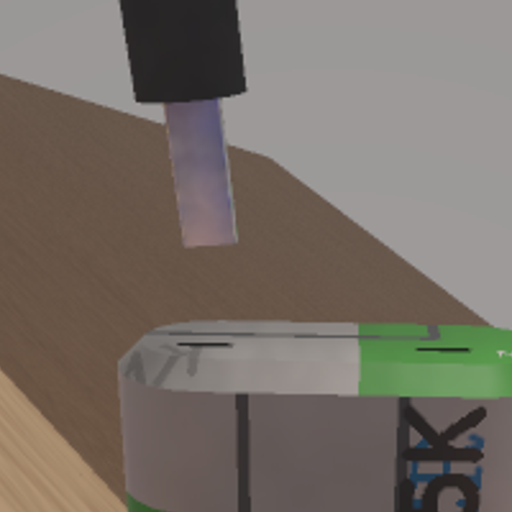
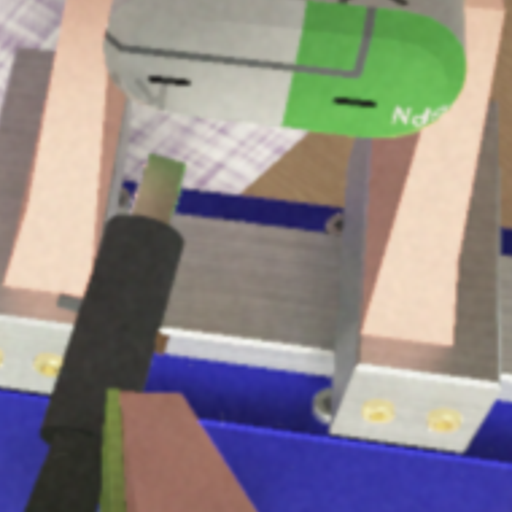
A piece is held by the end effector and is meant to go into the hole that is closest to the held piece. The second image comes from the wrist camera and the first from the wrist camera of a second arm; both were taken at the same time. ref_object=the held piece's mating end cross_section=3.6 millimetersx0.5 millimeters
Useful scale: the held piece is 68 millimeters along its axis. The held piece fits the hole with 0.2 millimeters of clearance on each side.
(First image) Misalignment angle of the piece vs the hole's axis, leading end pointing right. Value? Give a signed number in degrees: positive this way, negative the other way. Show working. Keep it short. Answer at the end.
Leading end at [211, 244]
10 mm back along its center line: [187, 73]
If it were straight, that would be at [206, 71]
The difference has a component of 18.4 px left
At about 16.99 px/mm, that's 18.4 / 16.99 = 1.1 mm
Its rear end leans asin(1.1 / 10) = 6° that way, so its leading end points right
=> 6
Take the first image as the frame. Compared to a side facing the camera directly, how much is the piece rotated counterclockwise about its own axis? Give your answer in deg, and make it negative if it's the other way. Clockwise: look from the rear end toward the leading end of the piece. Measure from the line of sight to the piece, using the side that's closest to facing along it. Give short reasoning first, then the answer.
Across its leading end, its midline runs from [184, 245] to [238, 242]
Square to the camera, that would run from [183, 247] to [238, 241]
So it's rolled about 14° clockwise
=> -14
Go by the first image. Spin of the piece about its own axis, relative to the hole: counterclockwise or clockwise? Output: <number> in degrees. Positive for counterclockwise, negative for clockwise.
-6
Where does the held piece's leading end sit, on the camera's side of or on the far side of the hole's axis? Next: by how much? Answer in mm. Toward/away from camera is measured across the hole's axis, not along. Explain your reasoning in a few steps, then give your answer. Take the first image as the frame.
The first image: leading end at [211, 244], hole at [205, 344]
The second image: leading end at [167, 159], hole at [169, 80]
Let g be the gap along the axis, d the offset away from the first image's camera, and s the offset to the right in the first image
s ≈ 0.6 mm
In the first image it looks 6.2 mm out along the axis: 0.97 g + 0.26 d = 6.2
In the second image it looks 6.6 mm out along the axis: 0.63 g - 0.77 d - 0.12 s = 6.6
Solving: g = 7.1 mm, d = -2.8 mm
=> Camera's side, 2.8 mm
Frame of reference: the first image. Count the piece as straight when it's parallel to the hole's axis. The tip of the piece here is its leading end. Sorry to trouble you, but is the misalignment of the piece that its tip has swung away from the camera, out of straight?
Yes
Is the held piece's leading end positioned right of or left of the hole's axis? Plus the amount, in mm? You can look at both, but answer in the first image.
Right, 0.6 mm
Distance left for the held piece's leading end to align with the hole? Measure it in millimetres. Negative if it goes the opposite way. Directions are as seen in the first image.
0.6
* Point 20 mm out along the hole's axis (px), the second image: [141, 242]
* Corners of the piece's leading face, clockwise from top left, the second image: [149, 152], [187, 162], [186, 167], [148, 156]
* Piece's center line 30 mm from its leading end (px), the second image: [81, 445]
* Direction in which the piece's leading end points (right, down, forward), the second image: [0.27, -0.81, 0.51]
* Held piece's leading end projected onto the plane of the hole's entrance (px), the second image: [176, 106]
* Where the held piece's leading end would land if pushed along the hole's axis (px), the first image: [214, 355]
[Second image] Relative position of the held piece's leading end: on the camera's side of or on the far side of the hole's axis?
Far side
